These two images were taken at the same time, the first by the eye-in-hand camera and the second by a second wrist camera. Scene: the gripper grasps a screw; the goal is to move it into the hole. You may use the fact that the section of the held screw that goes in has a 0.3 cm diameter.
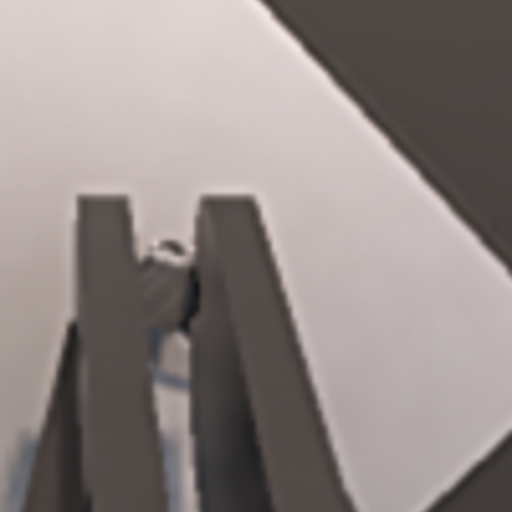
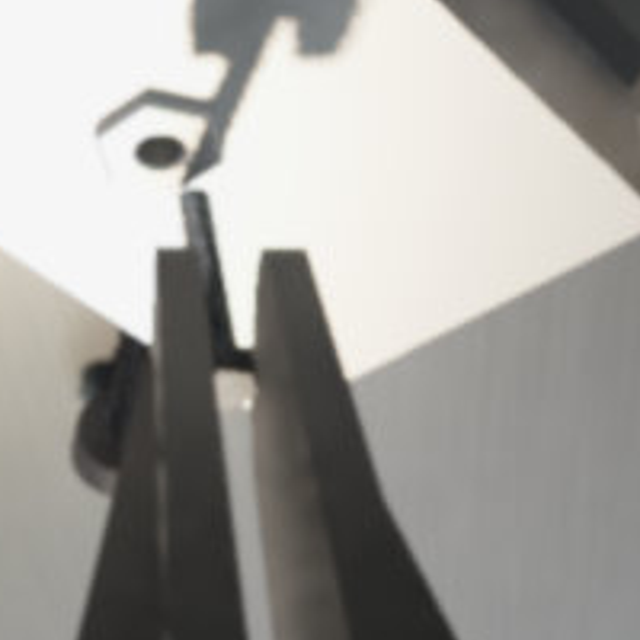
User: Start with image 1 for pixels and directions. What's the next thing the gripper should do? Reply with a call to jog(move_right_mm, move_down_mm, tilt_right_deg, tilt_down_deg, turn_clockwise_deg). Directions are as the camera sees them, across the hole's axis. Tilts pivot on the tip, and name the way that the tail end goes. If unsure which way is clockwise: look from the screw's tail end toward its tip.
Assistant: jog(2.7, 4.4, 5, -3, 0)
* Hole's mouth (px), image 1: (204, 320)
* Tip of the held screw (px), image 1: (167, 259)
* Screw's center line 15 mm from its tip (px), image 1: (163, 285)
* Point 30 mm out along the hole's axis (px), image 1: (252, 363)
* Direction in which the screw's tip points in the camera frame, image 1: [0.07, -0.16, 0.98]
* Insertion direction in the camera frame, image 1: [-0.02, -0.10, 0.99]
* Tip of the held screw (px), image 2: (193, 198)
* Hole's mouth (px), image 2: (160, 152)
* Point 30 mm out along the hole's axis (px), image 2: (168, 478)
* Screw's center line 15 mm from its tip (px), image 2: (218, 341)
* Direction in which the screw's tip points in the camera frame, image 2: [-0.10, -0.77, 0.63]
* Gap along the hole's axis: 0.8 mm
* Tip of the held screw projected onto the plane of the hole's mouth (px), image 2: (193, 190)
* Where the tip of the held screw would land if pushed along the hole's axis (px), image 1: (166, 258)
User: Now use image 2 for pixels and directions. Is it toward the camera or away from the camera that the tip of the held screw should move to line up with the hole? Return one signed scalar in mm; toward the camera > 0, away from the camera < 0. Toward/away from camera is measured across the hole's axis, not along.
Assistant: 4.5
